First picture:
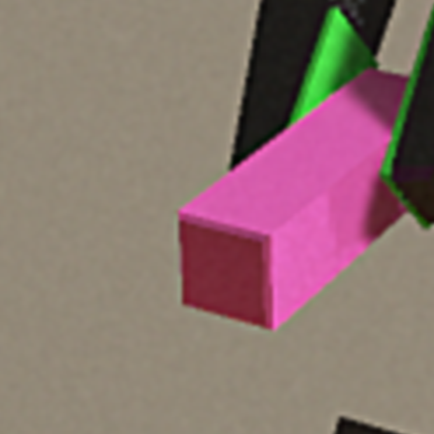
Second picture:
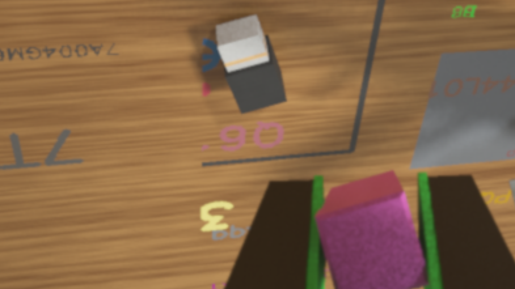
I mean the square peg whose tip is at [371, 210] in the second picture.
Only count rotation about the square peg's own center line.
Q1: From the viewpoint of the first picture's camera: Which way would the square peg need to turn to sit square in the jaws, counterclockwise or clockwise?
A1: counterclockwise
